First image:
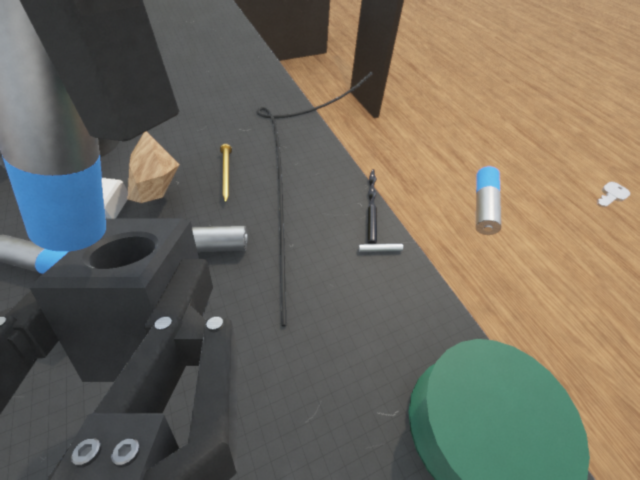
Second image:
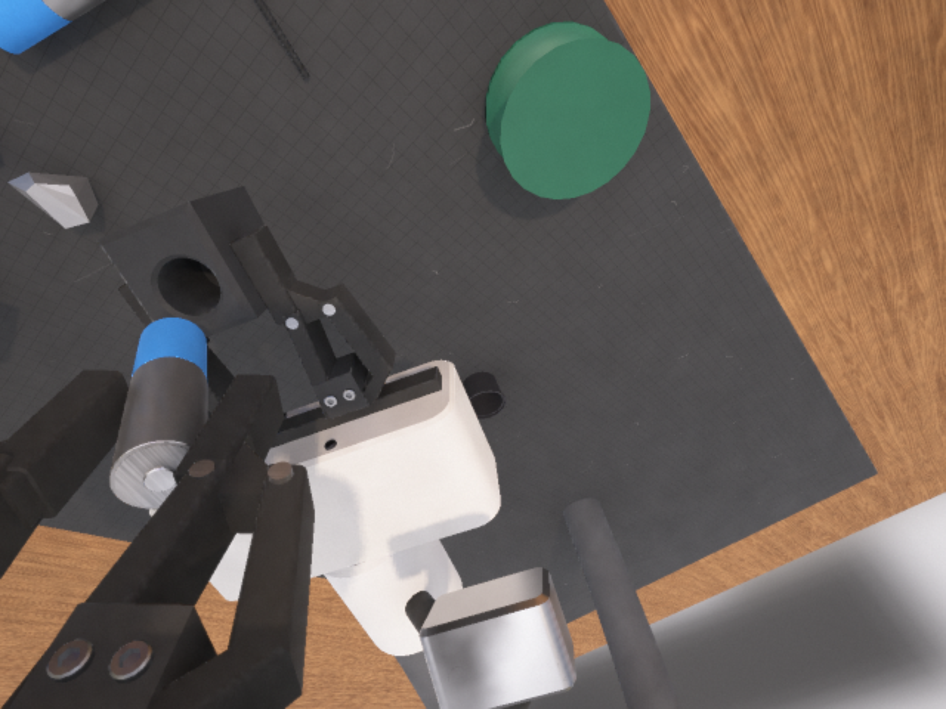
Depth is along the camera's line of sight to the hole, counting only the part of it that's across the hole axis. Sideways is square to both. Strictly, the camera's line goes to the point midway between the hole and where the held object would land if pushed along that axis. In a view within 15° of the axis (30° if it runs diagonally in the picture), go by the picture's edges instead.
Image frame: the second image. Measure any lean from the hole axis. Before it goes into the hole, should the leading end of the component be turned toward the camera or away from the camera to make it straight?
toward
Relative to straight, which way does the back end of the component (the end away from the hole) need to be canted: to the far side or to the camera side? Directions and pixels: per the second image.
Far side
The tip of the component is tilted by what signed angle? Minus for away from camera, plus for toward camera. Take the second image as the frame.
-17.9°
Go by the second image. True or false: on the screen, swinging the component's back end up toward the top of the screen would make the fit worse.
False
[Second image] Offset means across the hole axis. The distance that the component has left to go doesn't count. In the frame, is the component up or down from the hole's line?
It's down from the line in the frame.
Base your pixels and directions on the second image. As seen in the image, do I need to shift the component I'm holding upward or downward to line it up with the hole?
upward
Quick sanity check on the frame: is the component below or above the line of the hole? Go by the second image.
Below
